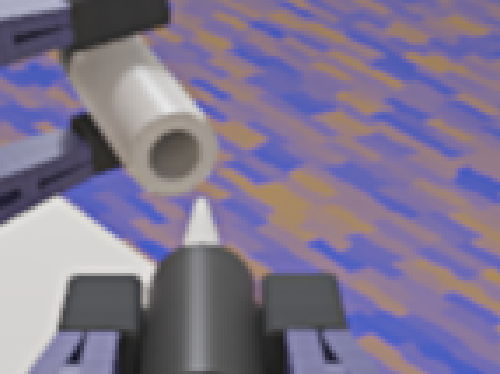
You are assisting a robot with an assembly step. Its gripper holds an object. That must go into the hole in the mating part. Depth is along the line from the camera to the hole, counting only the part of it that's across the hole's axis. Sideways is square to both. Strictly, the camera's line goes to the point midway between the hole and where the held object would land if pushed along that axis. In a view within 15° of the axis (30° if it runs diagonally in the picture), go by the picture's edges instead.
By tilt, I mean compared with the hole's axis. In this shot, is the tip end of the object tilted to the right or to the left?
It's tilted to the right.
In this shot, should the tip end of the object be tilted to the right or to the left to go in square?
It should be tilted to the left.
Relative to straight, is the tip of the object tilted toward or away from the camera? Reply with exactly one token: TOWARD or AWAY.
AWAY
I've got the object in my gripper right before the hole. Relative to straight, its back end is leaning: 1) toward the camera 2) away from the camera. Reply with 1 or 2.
1
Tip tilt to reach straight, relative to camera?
19° toward the camera.
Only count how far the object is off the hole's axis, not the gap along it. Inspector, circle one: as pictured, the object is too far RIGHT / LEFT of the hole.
Left
